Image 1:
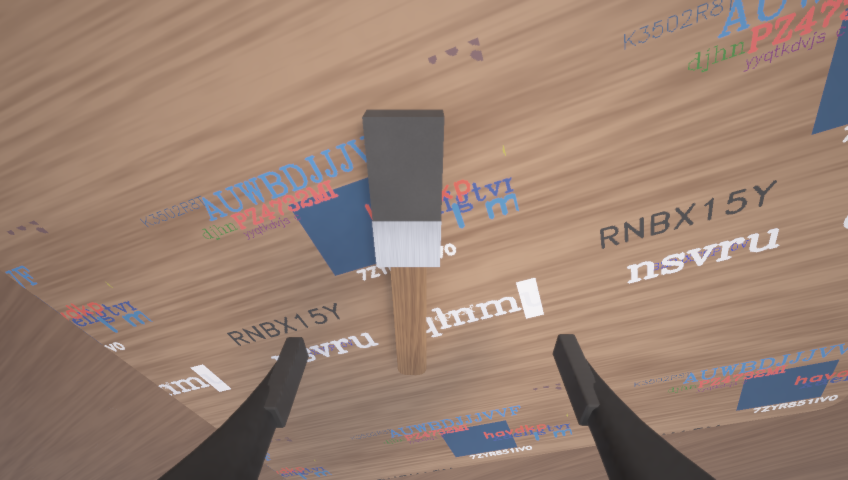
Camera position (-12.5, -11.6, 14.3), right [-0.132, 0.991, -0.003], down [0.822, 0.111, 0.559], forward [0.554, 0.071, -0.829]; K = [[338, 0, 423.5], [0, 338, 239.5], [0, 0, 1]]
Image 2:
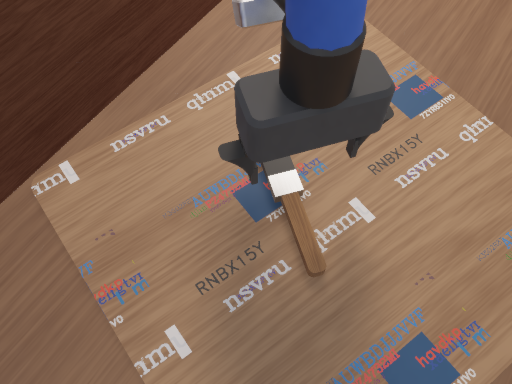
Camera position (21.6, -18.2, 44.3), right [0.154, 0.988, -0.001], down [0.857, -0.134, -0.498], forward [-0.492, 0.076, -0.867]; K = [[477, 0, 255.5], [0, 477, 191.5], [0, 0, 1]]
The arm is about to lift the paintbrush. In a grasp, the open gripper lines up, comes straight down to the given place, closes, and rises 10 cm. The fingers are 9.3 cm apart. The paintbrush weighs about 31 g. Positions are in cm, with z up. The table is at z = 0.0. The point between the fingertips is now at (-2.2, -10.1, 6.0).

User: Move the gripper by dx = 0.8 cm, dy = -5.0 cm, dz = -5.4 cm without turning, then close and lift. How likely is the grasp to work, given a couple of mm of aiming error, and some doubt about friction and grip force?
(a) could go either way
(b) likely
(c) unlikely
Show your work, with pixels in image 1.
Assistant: Open fingertips: (238, 260) and (419, 257)
Their height above the table: 0.6 cm
Way in: a finger hits the paintbrush at (431, 257).
Answer: c
